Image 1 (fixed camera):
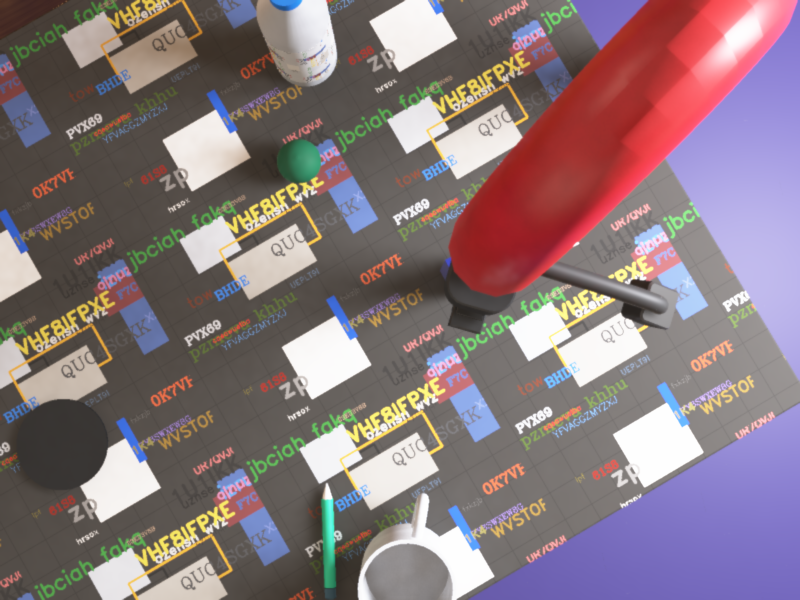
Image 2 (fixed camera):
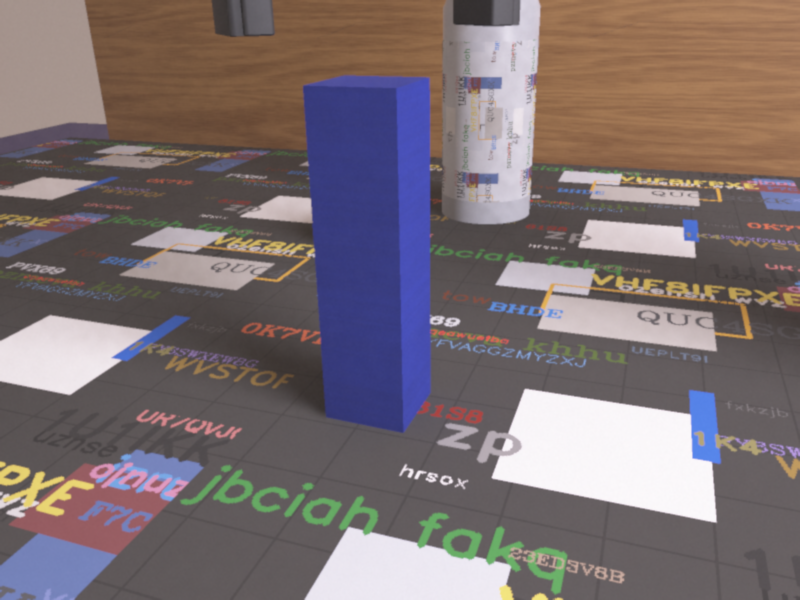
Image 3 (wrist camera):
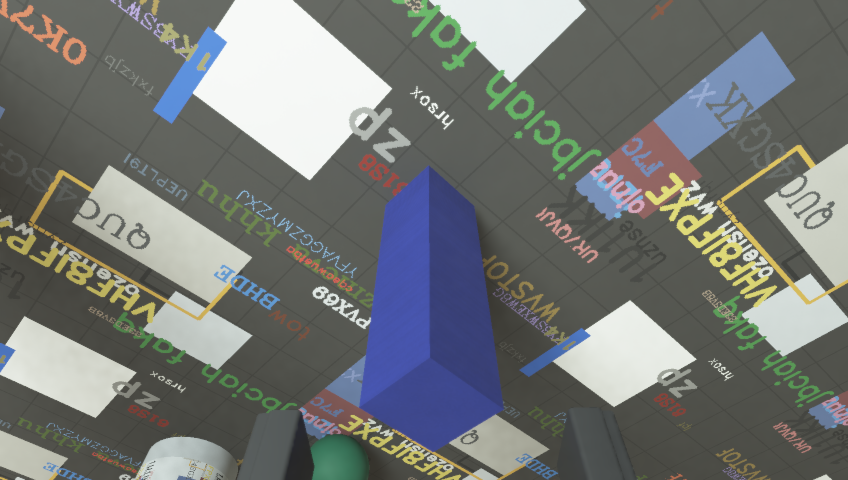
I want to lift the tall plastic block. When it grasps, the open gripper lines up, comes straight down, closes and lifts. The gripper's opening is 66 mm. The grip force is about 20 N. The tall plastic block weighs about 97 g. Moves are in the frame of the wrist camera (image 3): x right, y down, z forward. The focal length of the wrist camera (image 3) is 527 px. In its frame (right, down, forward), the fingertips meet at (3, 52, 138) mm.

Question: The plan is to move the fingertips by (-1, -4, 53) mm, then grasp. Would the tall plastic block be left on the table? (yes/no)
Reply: yes
